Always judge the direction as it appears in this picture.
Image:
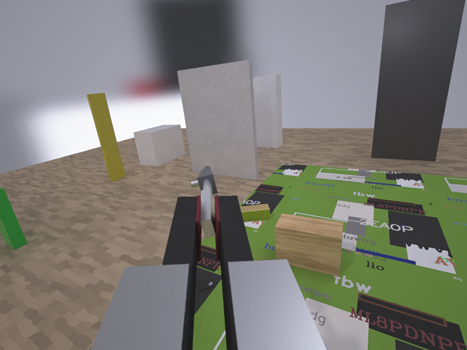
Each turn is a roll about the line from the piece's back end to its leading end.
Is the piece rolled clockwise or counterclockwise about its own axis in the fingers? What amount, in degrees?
Counterclockwise, 13 degrees
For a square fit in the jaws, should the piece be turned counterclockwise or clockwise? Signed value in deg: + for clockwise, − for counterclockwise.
+13
